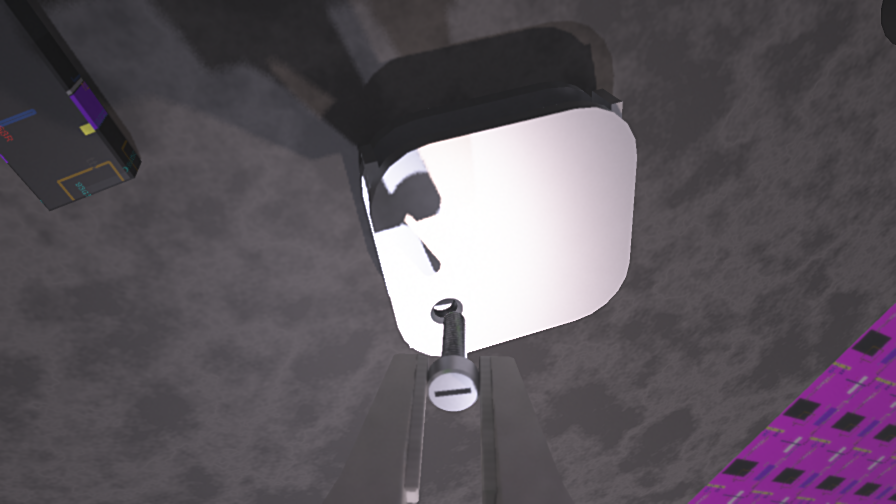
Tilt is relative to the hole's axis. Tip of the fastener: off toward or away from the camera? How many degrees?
Away, 13°
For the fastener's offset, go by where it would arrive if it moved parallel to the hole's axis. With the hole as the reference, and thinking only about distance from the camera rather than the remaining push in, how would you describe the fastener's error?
Closer to the camera than the target
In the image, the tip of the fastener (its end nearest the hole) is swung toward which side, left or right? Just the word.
right
